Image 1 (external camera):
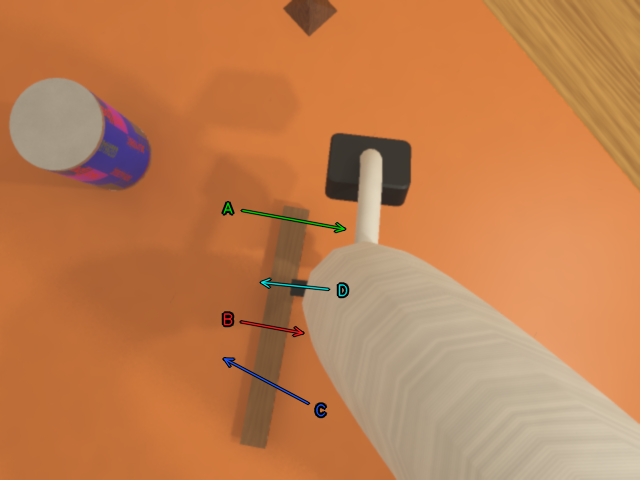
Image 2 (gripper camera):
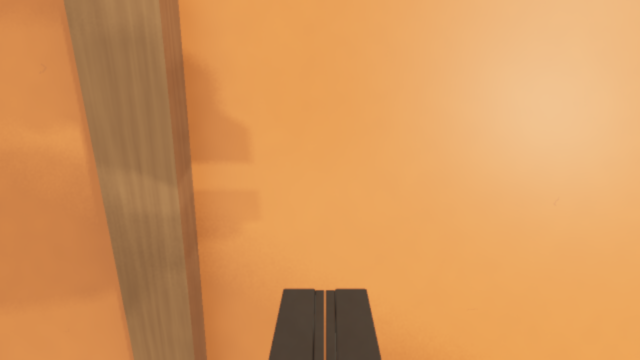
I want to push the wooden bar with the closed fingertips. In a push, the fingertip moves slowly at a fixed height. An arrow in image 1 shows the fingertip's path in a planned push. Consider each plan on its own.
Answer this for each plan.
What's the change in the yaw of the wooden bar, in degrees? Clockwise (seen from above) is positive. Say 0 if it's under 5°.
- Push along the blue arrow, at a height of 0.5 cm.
30
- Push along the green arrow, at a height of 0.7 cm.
26
